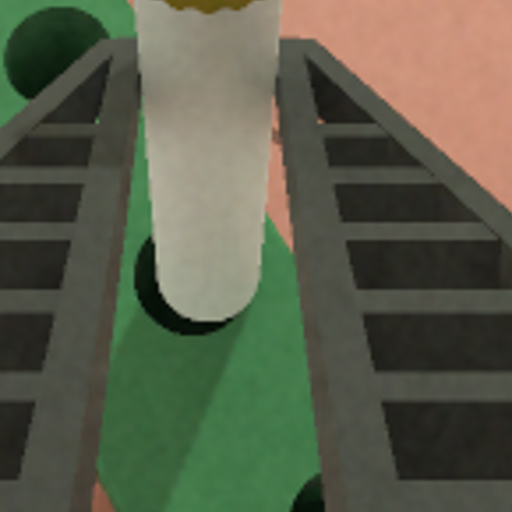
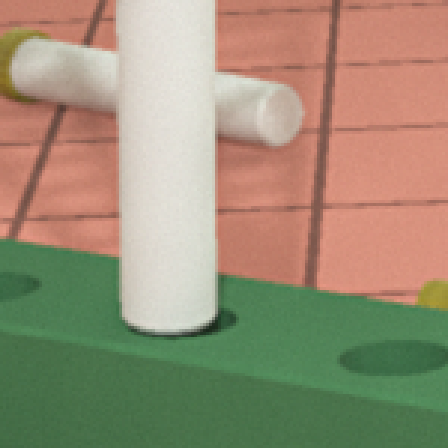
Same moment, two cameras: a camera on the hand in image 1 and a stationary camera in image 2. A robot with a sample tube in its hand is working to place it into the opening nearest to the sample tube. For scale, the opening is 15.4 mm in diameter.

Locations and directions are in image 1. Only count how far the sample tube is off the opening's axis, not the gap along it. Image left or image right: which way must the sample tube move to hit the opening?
Image left
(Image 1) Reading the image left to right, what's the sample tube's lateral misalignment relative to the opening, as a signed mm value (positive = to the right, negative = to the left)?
+2.0 mm
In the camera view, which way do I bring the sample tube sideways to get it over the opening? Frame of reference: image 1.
To the left
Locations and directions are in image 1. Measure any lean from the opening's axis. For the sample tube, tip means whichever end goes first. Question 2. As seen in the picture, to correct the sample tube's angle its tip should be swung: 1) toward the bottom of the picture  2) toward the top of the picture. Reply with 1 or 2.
2
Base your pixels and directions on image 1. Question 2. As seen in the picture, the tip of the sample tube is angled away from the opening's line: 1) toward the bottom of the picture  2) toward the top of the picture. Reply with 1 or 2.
1
